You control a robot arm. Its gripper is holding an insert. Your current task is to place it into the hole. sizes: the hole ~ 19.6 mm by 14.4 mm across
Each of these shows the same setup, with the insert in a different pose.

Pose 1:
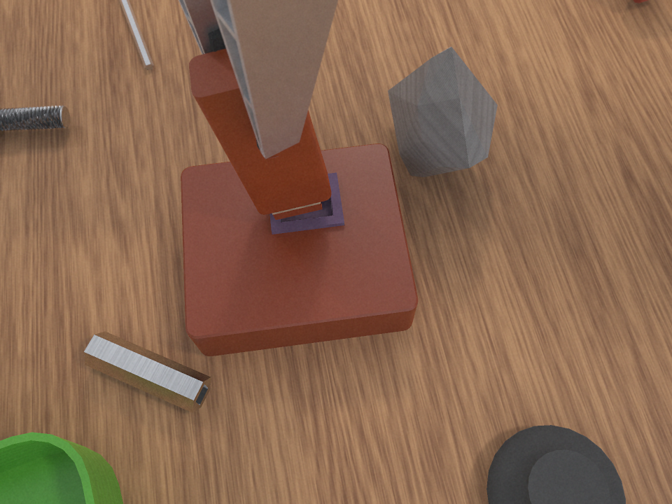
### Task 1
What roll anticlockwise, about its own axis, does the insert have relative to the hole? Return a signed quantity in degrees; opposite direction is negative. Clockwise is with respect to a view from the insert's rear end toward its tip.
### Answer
3

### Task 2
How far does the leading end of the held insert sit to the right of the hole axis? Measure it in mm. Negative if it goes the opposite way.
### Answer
-3

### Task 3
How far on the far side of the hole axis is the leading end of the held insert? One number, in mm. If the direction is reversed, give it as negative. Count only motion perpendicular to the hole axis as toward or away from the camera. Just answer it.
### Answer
0

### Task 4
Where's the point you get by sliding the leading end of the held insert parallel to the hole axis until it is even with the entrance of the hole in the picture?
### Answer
[297, 203]

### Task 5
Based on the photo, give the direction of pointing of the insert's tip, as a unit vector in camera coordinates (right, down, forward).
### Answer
[0.14, 0.40, 0.91]

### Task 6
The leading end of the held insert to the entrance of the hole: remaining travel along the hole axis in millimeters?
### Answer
2 mm

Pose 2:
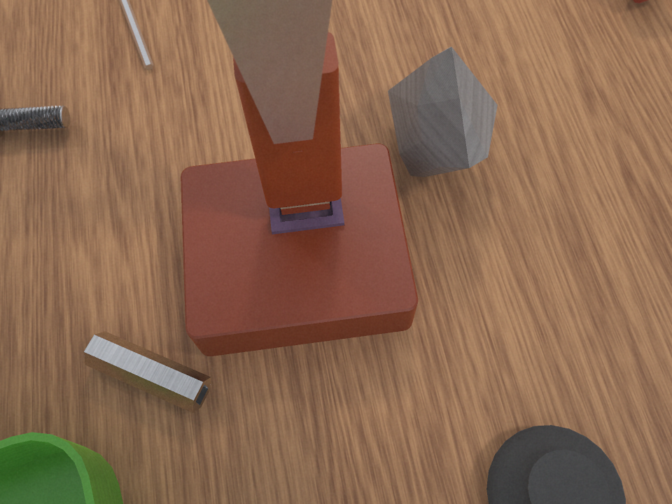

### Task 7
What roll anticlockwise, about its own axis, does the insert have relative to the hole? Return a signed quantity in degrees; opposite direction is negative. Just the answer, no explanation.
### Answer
0

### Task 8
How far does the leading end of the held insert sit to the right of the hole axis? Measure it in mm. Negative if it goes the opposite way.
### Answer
0

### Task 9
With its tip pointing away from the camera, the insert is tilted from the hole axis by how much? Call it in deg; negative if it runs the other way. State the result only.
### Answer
0

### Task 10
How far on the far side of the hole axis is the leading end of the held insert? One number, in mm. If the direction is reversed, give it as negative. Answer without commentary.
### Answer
0

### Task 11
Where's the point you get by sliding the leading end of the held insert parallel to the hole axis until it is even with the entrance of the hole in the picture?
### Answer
[304, 201]

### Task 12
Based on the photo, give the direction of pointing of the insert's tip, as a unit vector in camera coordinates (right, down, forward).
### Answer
[0.02, 0.42, 0.91]

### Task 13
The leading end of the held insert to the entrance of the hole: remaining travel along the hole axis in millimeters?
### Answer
3 mm
